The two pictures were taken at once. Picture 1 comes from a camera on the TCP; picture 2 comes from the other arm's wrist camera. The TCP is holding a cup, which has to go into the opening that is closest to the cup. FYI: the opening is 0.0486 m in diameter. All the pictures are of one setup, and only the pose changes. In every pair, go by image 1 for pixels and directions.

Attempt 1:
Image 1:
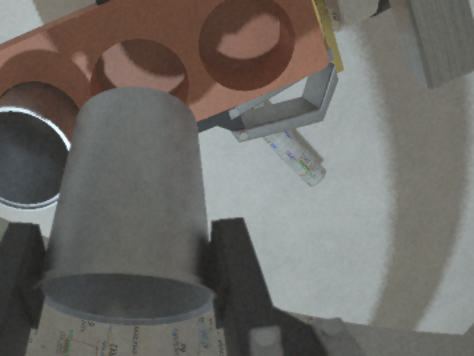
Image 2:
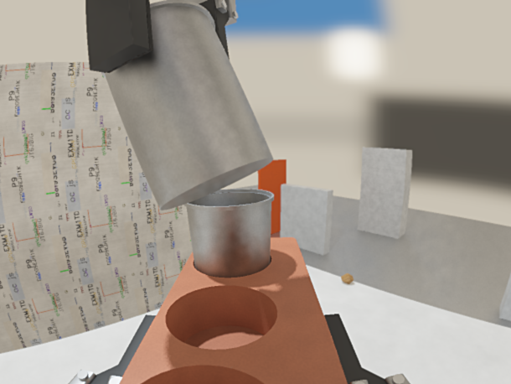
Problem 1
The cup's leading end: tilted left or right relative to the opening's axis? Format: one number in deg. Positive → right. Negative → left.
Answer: 0
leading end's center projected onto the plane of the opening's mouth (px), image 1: (139, 81)

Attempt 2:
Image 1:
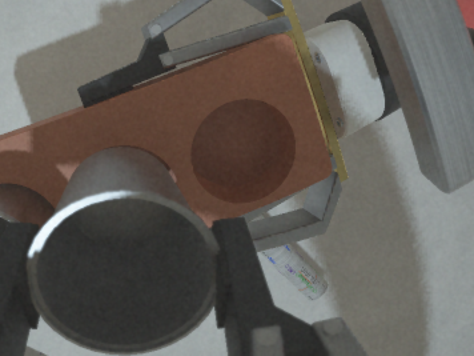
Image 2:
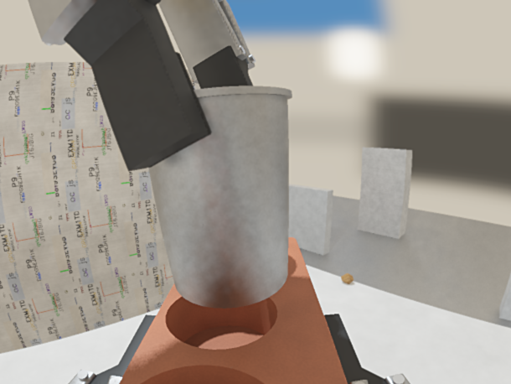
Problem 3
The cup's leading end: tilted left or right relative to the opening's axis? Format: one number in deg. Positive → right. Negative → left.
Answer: -5
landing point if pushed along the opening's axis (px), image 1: (124, 185)

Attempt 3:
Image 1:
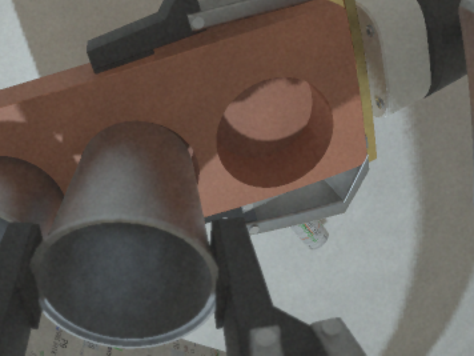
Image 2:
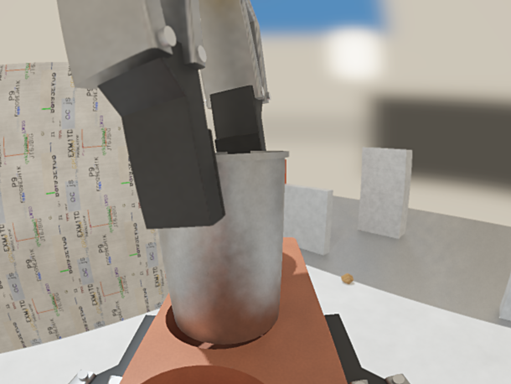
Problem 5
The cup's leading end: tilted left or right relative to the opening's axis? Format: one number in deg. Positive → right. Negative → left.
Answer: 1
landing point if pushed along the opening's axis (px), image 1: (136, 171)
